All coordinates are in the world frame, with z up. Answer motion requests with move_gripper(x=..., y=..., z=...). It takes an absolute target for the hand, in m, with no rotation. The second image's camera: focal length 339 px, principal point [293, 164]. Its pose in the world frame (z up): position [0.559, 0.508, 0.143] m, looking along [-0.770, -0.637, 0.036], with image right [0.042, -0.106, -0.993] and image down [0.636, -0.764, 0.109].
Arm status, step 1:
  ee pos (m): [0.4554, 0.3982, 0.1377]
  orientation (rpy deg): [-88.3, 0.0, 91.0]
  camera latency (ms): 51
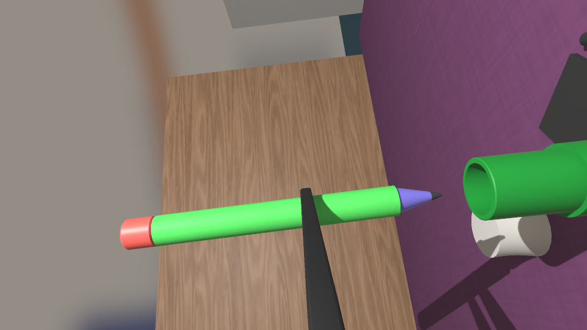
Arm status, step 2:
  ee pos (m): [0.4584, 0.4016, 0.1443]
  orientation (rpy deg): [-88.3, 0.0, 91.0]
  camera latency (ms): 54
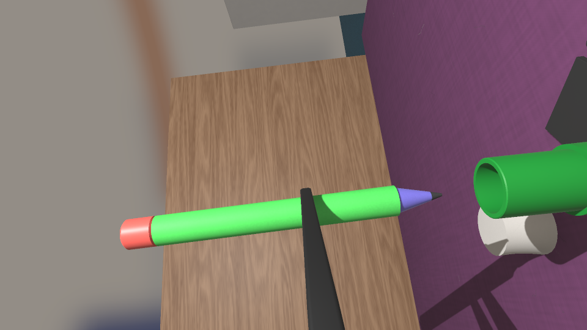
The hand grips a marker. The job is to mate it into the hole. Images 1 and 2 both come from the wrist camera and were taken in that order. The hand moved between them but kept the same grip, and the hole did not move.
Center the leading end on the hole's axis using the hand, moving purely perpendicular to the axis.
move_gripper(x=0.4604, y=0.4047, z=0.1443)
